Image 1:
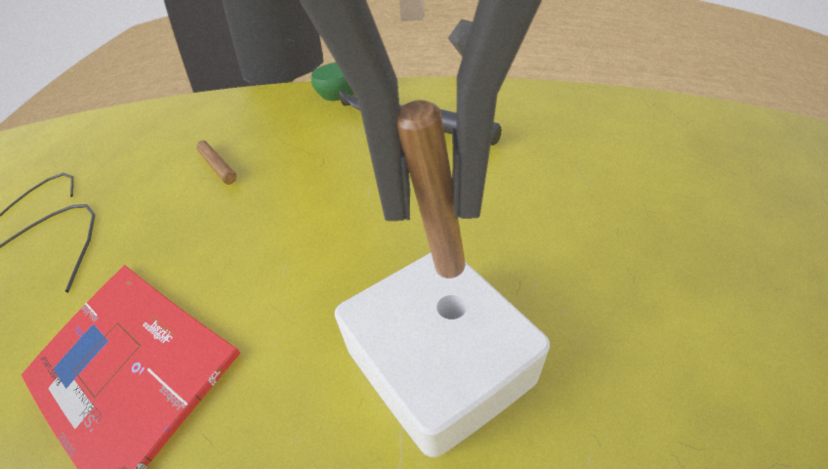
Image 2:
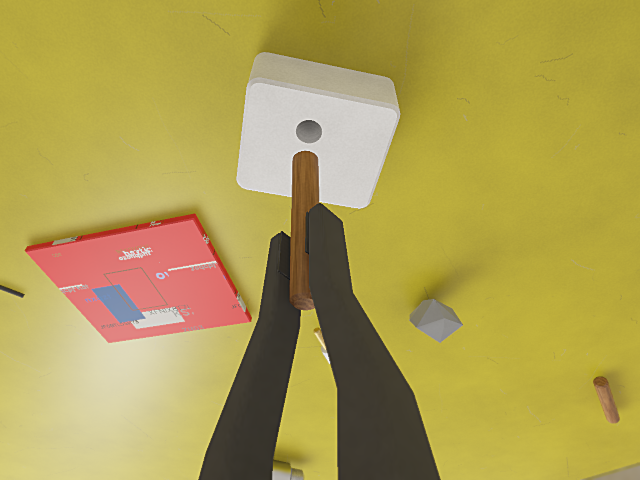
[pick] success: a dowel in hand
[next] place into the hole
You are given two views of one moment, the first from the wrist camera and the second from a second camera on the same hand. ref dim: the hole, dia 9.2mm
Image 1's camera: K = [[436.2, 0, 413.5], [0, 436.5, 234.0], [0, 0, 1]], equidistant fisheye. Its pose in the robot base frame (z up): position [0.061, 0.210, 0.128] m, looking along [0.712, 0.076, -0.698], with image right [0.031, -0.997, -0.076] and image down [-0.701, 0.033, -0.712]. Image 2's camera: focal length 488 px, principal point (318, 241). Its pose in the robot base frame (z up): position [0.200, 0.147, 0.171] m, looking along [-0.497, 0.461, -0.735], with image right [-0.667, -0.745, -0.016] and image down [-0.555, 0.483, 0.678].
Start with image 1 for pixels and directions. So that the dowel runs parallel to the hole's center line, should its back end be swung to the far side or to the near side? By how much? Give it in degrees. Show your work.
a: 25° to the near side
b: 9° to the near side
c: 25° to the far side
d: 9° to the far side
Tip at (450, 267)
50 mm back along its center line: (419, 123)
If it were straight, that would be at (445, 99)
The difference has a component of 19.7 px to the near side
At about 2.46 px/mm, that's 19.7 / 2.46 = 8.0 mm
Its back end leans asin(8.0 / 50) = 9° that way, so its tip points to the far side
So: d

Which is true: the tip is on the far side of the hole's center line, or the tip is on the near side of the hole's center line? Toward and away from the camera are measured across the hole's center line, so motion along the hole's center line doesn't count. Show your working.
Image 1: tip at (450, 267), hole at (451, 306)
Image 2: tip at (305, 158), hole at (309, 131)
Let g be the gap along the axis, d the offset away from image 1's camera, and s the offset to the right in image 1
s ≈ -0.1 mm
In image 1 it looks 10.8 mm out along the axis: 0.59 g + 0.81 d = 10.8
In image 2 it looks 8.2 mm out along the axis: 0.5 g - 0.61 d - 0.61 s = 8.2
Solving: g = 17.2 mm, d = 0.8 mm
So: far side
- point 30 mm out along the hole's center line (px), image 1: (450, 236)
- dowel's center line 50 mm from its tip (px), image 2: (305, 293)
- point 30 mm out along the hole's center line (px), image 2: (306, 182)
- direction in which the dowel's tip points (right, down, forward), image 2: [-0.02, -0.80, 0.60]
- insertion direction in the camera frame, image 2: [0.02, -0.68, 0.74]
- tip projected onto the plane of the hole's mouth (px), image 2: (307, 130)
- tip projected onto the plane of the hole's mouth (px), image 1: (451, 304)

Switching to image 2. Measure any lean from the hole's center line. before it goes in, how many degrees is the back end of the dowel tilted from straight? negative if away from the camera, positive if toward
-10°
